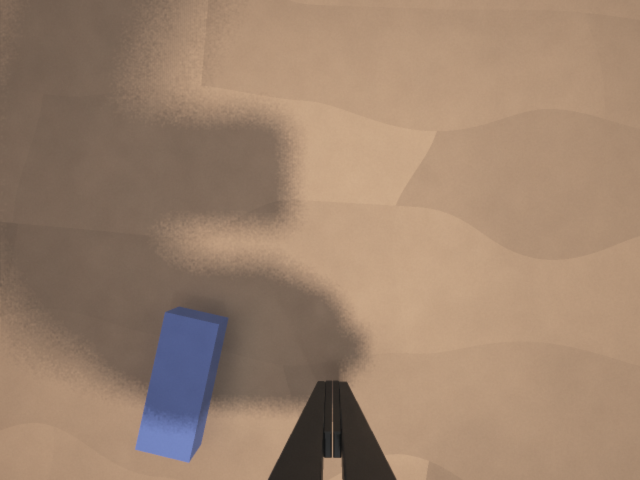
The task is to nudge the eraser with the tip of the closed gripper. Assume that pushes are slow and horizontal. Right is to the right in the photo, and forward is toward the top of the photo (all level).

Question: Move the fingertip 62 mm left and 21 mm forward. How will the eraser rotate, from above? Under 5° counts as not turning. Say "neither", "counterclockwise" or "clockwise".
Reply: counterclockwise
